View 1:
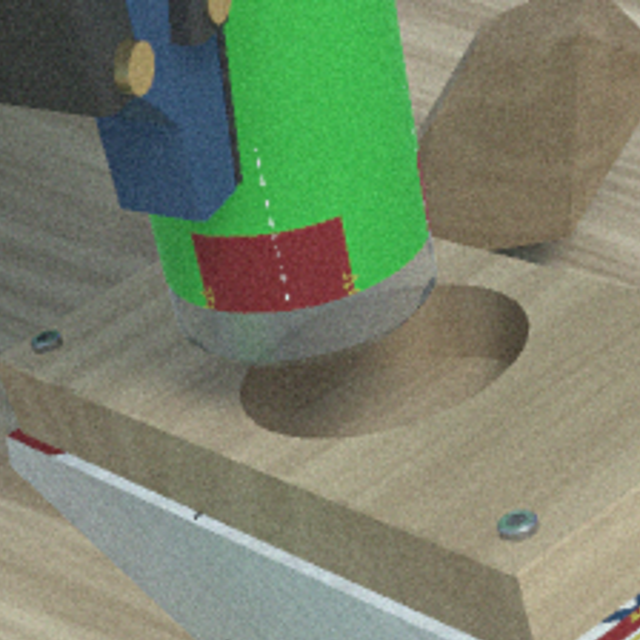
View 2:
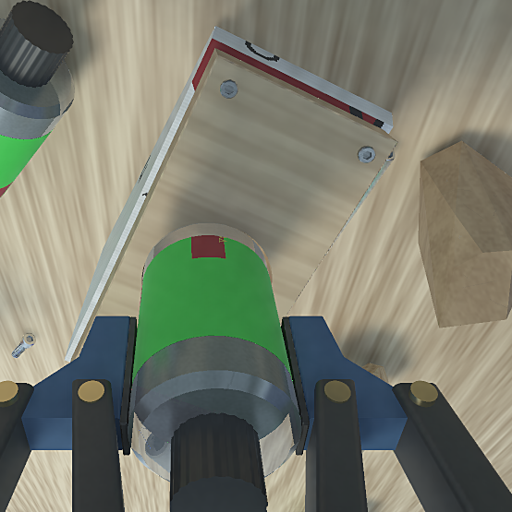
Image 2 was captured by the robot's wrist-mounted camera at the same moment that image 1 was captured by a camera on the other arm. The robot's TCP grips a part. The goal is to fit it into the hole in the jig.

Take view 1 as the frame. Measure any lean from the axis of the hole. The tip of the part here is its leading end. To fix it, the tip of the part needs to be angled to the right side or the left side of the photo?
It needs to be angled to the right side.

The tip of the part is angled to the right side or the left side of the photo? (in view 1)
It is angled to the left side.

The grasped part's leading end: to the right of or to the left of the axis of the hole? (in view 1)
Left

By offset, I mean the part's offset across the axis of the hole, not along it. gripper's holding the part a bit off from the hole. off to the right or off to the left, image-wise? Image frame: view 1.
to the left

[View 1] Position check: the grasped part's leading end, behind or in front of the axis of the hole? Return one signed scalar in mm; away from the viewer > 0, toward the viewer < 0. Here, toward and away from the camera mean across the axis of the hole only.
3.2

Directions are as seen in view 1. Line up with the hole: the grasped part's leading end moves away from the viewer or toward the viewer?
Toward

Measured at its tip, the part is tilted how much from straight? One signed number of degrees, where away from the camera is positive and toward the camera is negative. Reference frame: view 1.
+3°

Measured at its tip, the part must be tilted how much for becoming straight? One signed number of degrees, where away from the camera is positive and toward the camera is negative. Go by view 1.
-3°
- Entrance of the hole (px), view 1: (382, 358)
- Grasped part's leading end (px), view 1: (309, 307)
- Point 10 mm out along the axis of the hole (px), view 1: (360, 278)
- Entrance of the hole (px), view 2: (206, 282)
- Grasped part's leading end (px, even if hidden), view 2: (205, 271)
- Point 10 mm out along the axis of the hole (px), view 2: (208, 302)
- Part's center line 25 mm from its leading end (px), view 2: (208, 338)
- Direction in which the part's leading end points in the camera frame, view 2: [0.00, -0.53, 0.85]
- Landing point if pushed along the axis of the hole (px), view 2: (204, 258)
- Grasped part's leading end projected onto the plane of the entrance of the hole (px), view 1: (325, 362)
